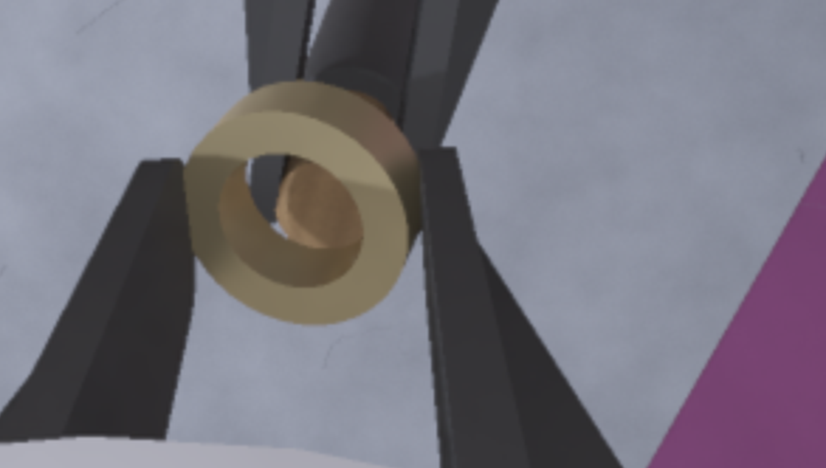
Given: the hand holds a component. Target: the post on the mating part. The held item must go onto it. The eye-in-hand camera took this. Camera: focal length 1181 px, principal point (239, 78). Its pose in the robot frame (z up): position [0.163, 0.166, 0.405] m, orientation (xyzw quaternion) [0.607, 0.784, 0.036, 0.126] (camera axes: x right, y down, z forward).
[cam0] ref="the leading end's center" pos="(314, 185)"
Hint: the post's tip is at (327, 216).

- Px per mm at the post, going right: 7.4

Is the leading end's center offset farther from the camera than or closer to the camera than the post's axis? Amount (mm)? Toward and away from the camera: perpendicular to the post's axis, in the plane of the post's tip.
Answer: 8.0 mm closer

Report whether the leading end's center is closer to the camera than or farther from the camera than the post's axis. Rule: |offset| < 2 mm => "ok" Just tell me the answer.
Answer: Closer

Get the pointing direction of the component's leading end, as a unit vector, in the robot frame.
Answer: [-0.23, 0.16, -0.96]
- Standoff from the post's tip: 7.4 mm

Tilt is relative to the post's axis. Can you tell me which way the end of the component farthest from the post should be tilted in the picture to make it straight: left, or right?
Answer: Right

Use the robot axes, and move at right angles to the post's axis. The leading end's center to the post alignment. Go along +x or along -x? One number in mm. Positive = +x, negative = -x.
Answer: 7.8

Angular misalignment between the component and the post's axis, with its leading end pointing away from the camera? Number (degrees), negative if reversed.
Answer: -4

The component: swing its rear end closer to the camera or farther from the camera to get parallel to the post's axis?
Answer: Closer
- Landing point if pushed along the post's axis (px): (321, 160)

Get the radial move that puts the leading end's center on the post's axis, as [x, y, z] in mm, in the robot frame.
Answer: [7.8, 2.7, -1.4]
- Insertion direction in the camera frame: [0.19, -0.37, 0.91]

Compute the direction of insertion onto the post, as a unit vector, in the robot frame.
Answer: [-0.17, 0.00, -0.98]
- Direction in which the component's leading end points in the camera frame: [0.36, -0.38, 0.85]

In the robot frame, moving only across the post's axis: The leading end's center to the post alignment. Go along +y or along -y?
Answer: +y

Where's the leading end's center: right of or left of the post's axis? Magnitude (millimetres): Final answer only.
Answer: 2.7 mm left
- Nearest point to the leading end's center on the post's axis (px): (320, 243)
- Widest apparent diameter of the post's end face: 82 px
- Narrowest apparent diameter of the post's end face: 71 px
